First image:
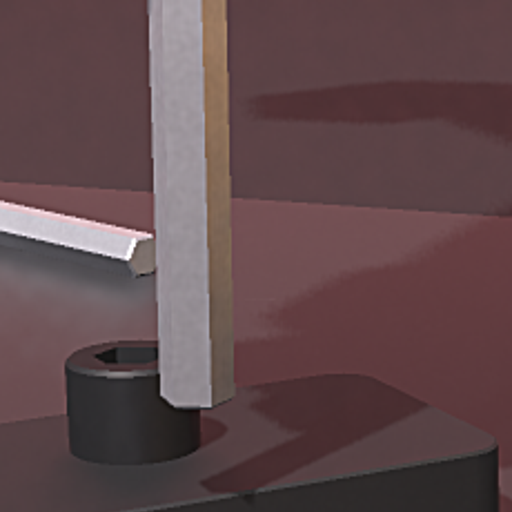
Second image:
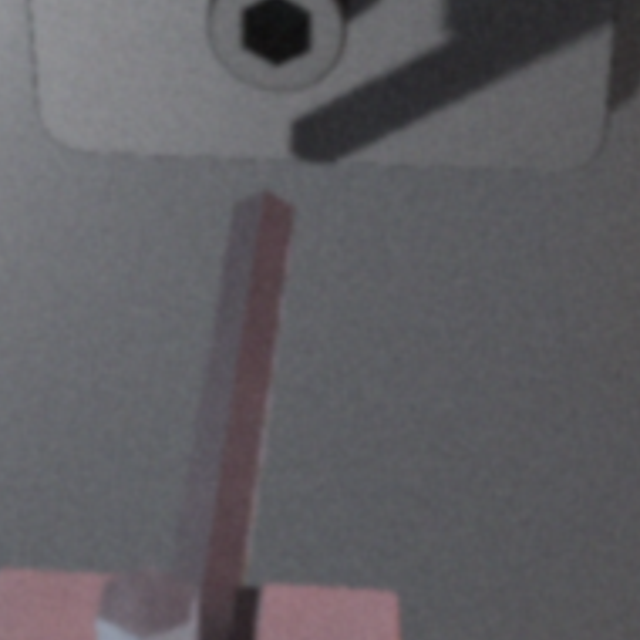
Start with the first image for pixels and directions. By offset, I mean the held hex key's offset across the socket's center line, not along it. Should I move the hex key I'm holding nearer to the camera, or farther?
I should move it farther.

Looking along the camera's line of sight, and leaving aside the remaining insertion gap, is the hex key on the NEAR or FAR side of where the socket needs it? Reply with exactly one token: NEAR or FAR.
NEAR

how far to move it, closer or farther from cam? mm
farther, 17.0 mm

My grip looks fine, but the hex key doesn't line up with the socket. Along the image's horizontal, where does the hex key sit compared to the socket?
To the right of it.

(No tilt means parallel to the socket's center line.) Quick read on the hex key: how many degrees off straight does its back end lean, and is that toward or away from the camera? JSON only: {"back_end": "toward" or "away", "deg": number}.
{"back_end": "toward", "deg": 4}
